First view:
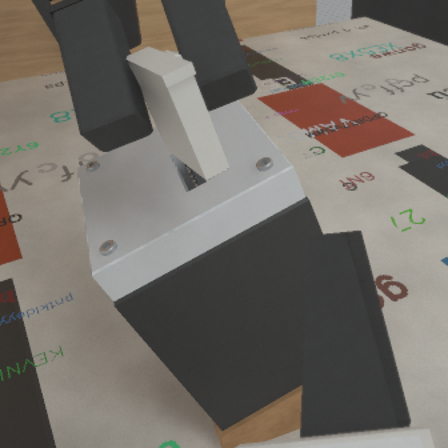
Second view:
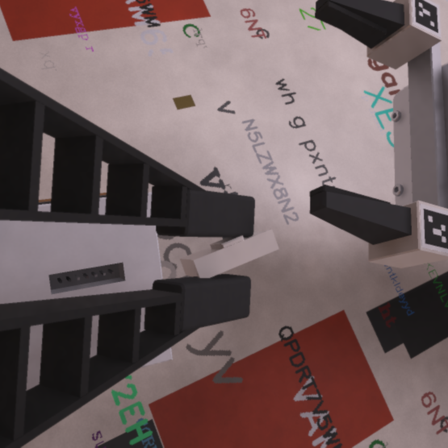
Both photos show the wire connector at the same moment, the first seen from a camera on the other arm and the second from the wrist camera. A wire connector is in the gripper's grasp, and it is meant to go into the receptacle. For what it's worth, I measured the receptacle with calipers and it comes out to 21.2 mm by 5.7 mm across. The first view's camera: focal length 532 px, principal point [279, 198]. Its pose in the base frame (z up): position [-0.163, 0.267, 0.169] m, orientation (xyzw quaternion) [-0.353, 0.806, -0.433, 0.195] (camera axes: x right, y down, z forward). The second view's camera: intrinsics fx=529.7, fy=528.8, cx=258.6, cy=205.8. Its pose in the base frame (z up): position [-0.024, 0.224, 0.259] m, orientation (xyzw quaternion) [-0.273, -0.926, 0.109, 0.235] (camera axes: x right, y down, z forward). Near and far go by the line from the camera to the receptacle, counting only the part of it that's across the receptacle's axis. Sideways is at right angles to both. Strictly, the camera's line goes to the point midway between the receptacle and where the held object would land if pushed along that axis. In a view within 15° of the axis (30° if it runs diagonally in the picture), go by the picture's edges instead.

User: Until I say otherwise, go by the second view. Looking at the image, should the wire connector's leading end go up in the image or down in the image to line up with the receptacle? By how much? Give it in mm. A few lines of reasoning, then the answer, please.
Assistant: Leading end at [215, 253], receptacle at [88, 277]
Gap along the axis ≈ 20.4 mm
Pushed straight in, it lands at [192, 248]
Its miss has a component of 24.4 px up in the image
Scale that way ≈ 3.23 px/mm
Offset = 24.4 / 3.23 = 7.6 mm
Final answer: 7.6 mm down
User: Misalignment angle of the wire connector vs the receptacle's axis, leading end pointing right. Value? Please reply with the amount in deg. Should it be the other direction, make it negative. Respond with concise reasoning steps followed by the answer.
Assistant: Leading end at [215, 253]
20 mm back along its center line: [236, 254]
If it were straight, that would be at [244, 260]
The difference has a component of 7.7 px left
At about 3.61 px/mm, that's 7.7 / 3.61 = 2.1 mm
Its back end leans asin(2.1 / 20) = 6° that way, so its leading end points right
Final answer: 6
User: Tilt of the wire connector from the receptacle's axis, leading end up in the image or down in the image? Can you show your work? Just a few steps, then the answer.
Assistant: Leading end at [215, 253]
20 mm back along its center line: [236, 254]
If it were straight, that would be at [244, 260]
The difference has a component of 6.2 px up in the image
At about 3.94 px/mm, that's 6.2 / 3.94 = 1.6 mm
Its back end leans asin(1.6 / 20) = 5° that way, so its leading end points down in the image
Final answer: Down
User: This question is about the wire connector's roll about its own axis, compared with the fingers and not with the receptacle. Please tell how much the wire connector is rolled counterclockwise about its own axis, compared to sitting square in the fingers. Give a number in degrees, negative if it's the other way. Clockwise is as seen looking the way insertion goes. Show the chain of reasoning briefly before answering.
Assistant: Across its leading end, its midline runs from [212, 245] to [218, 261]
Square in the fingers, that would run from [215, 245] to [215, 262]
So it's rolled about 23° counterclockwise
Final answer: 23
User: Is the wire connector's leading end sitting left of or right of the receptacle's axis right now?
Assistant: Right
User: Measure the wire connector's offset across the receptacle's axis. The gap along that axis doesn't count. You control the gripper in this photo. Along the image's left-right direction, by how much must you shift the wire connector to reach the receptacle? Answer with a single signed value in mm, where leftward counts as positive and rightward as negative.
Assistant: +32.3 mm
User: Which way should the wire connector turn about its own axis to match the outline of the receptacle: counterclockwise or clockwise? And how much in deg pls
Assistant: 12 degrees clockwise
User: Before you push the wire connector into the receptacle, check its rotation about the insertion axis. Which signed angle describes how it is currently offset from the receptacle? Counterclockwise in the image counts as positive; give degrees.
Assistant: +12°
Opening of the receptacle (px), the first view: [187, 167]
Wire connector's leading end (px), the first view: [196, 159]
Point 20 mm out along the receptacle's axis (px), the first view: [152, 106]
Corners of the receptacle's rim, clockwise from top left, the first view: [169, 155], [187, 145], [206, 181], [186, 192]
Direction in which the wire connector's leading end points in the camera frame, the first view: [0.27, 0.80, 0.53]
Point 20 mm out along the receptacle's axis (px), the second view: [99, 287]
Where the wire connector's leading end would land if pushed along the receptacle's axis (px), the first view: [235, 229]
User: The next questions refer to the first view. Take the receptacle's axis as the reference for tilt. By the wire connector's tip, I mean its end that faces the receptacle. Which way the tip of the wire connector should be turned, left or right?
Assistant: It should be turned to the right.
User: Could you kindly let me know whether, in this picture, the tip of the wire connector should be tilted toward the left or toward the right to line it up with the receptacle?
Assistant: The tip should be tilted toward the right.
